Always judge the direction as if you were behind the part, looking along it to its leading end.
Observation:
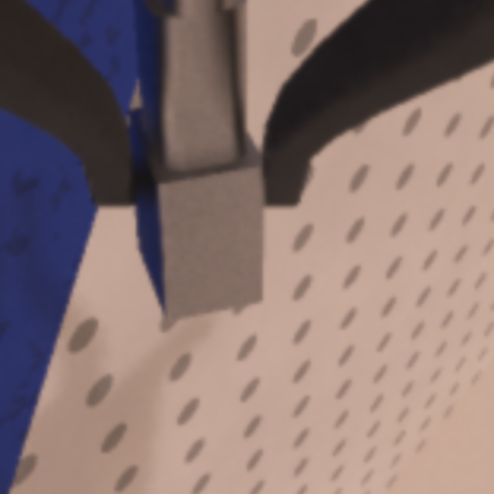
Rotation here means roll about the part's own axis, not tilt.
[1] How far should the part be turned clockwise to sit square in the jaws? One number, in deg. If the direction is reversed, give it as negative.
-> 15
